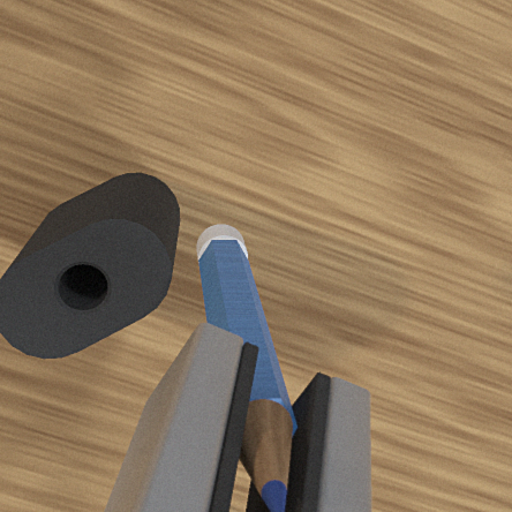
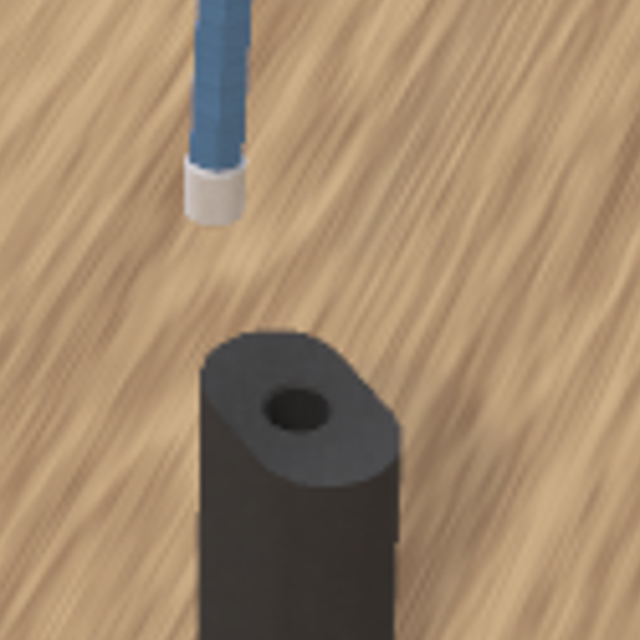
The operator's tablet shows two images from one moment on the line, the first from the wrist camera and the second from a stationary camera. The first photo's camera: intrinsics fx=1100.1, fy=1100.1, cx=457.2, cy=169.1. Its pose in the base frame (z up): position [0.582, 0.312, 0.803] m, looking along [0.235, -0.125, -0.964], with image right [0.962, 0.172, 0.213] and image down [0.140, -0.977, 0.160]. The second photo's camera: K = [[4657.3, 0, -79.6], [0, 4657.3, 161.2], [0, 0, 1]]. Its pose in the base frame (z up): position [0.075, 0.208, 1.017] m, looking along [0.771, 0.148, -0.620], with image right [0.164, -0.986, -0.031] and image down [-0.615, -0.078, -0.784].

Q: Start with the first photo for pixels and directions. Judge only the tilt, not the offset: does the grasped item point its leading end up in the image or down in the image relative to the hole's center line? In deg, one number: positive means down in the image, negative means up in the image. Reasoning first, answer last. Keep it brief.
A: Leading end at [220, 245]
50 mm back along its center line: [240, 336]
If it were straight, that would be at [222, 325]
The difference has a component of 12.2 px down in the image
At about 6.74 px/mm, that's 12.2 / 6.74 = 1.8 mm
Its rear end leans asin(1.8 / 50) = 2° that way, so its leading end points up in the image
So: -2

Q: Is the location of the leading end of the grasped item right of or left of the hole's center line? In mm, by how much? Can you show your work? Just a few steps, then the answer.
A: Leading end at [220, 245], hole at [82, 288]
Gap along the axis ≈ 13.7 mm
Pushed straight in, it lands at [220, 229]
Its miss has a component of 139.8 px right
Scale that way ≈ 5.27 px/mm
Offset = 139.8 / 5.27 = 26.5 mm
So: right, 26.5 mm

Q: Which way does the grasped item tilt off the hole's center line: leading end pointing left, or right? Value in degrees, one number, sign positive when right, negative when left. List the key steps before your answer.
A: Leading end at [220, 245]
50 mm back along its center line: [240, 336]
If it were straight, that would be at [222, 325]
The difference has a component of 17.6 px right
At about 7.15 px/mm, that's 17.6 / 7.15 = 2.5 mm
Its rear end leans asin(2.5 / 50) = 3° that way, so its leading end points left
So: -3

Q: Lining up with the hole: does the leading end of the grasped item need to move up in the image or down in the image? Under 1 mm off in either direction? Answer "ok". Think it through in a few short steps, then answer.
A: Leading end at [220, 245], hole at [82, 288]
Gap along the axis ≈ 13.7 mm
Pushed straight in, it lands at [220, 229]
Its miss has a component of 51.5 px up in the image
Scale that way ≈ 4.95 px/mm
Offset = 51.5 / 4.95 = 10.4 mm
So: down
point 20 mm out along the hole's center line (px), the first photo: [69, 318]
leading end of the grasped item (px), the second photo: [213, 214]
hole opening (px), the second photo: [298, 406]
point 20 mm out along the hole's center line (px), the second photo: [301, 297]
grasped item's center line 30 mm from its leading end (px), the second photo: [222, 39]
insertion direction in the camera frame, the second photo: [0.03, 0.78, 0.62]
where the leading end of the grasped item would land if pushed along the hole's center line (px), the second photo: [212, 287]
